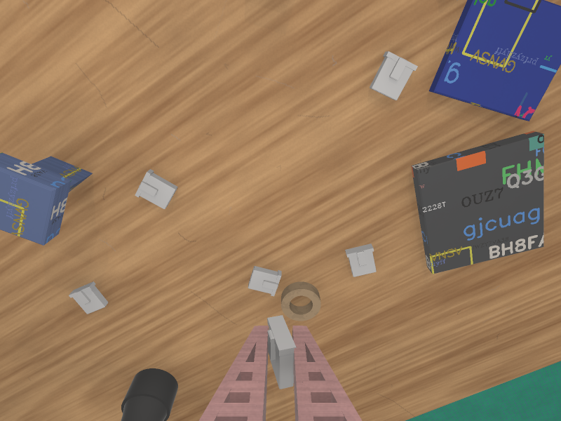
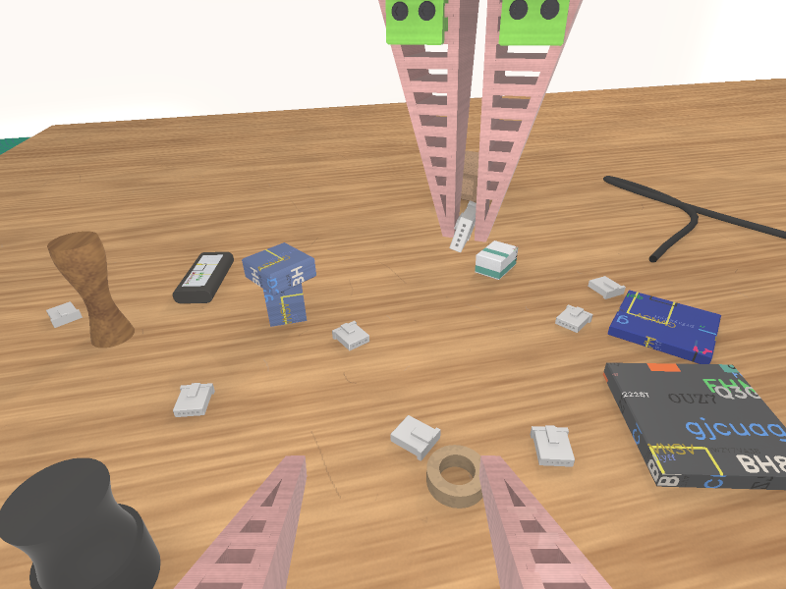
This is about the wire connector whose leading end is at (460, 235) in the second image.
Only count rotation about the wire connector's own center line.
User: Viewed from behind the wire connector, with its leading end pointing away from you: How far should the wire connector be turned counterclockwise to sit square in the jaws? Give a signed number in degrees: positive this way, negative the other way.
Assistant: -15

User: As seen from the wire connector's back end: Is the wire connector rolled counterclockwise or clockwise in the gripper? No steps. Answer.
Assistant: Counterclockwise

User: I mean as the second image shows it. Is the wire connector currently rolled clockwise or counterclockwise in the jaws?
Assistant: Clockwise

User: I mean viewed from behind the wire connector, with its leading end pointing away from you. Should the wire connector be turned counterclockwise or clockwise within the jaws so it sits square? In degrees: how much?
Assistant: 15 deg clockwise
